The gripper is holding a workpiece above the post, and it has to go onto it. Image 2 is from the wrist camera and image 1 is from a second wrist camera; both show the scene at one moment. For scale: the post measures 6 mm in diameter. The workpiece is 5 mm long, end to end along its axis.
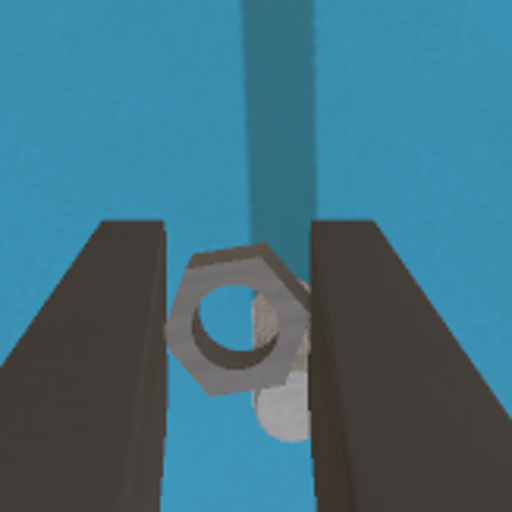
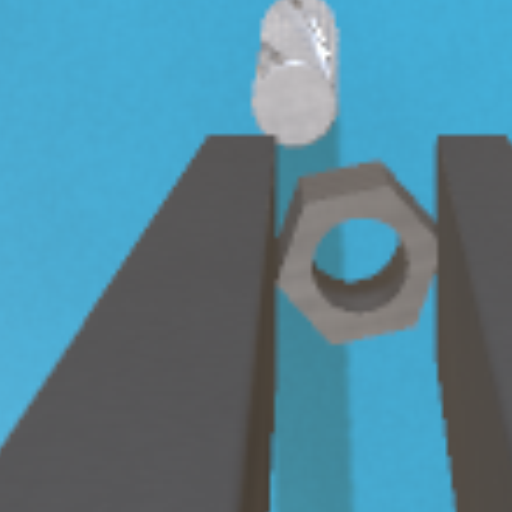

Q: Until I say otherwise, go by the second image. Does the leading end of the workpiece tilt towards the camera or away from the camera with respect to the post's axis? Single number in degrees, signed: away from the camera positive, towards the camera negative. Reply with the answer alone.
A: -4
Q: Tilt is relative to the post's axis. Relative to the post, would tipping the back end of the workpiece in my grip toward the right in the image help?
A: No
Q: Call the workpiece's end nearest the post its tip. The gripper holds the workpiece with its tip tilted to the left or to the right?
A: The tip is tilted to the left.
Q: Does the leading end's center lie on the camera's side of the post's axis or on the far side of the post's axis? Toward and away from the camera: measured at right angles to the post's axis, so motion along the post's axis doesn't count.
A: far side
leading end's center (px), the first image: (241, 309)
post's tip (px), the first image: (292, 406)
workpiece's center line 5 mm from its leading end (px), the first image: (235, 327)
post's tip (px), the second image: (294, 105)
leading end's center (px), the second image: (352, 235)
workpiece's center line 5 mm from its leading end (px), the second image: (360, 265)
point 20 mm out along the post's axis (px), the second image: (289, 194)
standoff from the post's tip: 1.7 mm
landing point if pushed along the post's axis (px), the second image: (352, 227)
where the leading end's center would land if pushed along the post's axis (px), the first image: (241, 302)
